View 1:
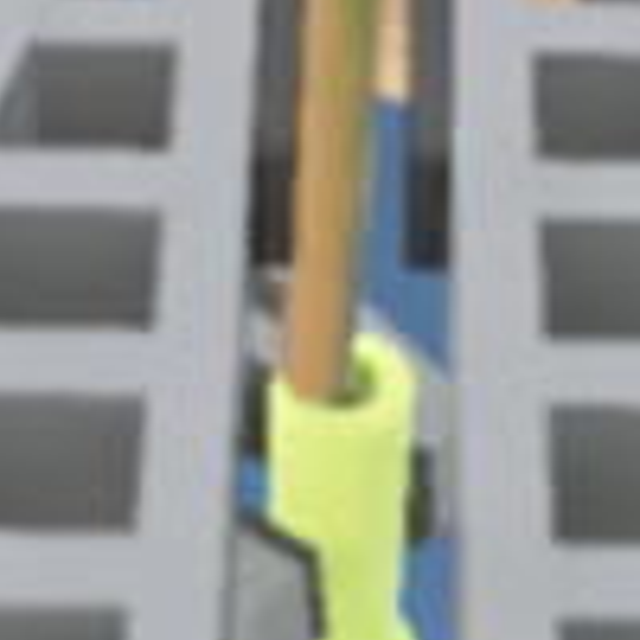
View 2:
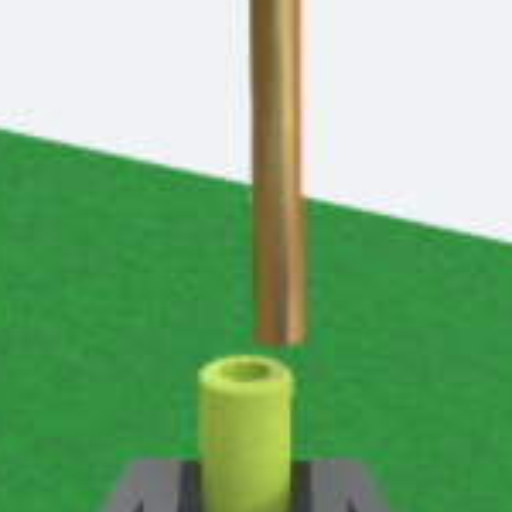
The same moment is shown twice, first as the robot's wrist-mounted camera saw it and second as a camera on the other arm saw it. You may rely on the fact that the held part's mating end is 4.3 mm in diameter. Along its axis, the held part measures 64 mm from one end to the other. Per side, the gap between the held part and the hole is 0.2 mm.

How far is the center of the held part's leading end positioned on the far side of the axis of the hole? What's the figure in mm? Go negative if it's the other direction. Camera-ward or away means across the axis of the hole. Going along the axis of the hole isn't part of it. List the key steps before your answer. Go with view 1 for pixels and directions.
View 1: tip at (316, 380), hole at (343, 380)
View 2: tip at (278, 341), hole at (245, 371)
Let g be the gap along the axis, d the offset away from view 1's camera, and s the offset to the right in view 1
s ≈ -1.6 mm
In view 1 it looks -0.1 mm out along the axis: 0.66 g + 0.75 d = -0.1
In view 2 it looks 2.6 mm out along the axis: 0.92 g - 0.24 d + 0.3 s = 2.6
Solving: g = 2.7 mm, d = -2.5 mm
Answer: -2.5
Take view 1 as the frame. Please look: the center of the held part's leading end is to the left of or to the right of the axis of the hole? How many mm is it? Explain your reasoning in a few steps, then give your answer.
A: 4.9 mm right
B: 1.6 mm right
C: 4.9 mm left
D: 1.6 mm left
Tip at (316, 380), hole at (343, 380)
Gap along the axis ≈ 2.7 mm
Pushed straight in, it lands at (314, 412)
Its miss has a component of 26.8 px to the left
Scale that way ≈ 17.12 px/mm
Offset = 26.8 / 17.12 = 1.6 mm
Answer: D
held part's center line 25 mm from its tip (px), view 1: (339, 62)
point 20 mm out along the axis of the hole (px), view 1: (354, 136)
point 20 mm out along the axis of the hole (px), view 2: (245, 149)
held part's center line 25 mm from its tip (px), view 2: (275, 53)
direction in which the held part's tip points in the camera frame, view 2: [0.02, 0.88, 0.47]
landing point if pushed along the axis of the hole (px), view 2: (278, 370)
